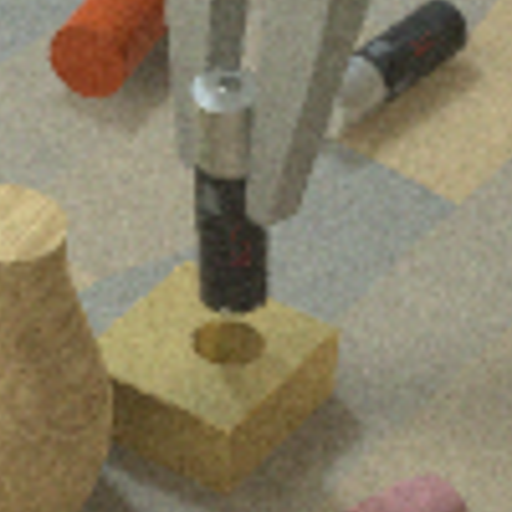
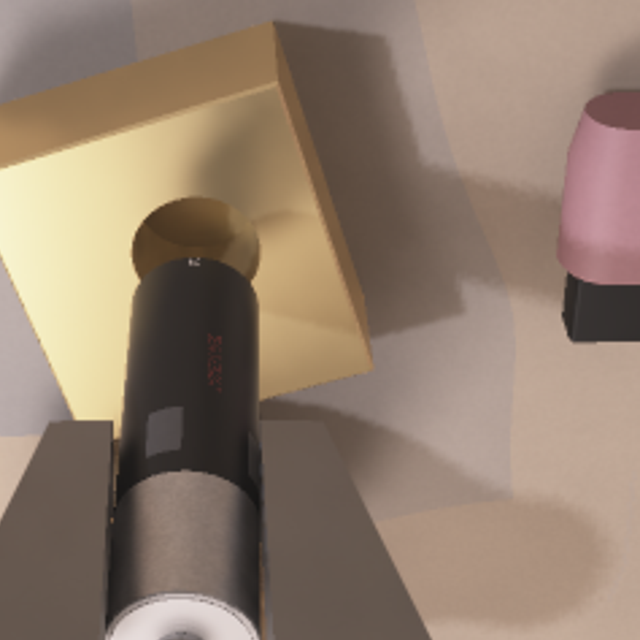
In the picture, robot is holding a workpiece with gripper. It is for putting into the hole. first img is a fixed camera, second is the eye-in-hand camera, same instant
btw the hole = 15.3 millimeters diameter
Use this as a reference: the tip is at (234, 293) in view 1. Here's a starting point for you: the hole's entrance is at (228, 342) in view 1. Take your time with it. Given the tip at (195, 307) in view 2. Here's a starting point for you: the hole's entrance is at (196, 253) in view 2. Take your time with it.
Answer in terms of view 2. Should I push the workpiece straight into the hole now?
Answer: Not yet. Tilt the workpiece's back end 4.9° closer to the camera, pivoting on its tip. Then guide it straight in.
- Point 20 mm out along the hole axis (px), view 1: (234, 263)
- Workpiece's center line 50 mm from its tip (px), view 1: (228, 88)
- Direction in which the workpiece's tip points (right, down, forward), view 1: [-0.01, 0.72, 0.69]
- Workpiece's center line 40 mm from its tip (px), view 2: (185, 567)
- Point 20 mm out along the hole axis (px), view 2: (195, 349)
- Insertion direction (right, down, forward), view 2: [0.01, -0.56, 0.83]
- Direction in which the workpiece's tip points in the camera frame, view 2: [0.03, -0.63, 0.77]
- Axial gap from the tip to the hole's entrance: 12 mm
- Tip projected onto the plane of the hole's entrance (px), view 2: (195, 250)
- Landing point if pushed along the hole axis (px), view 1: (230, 341)
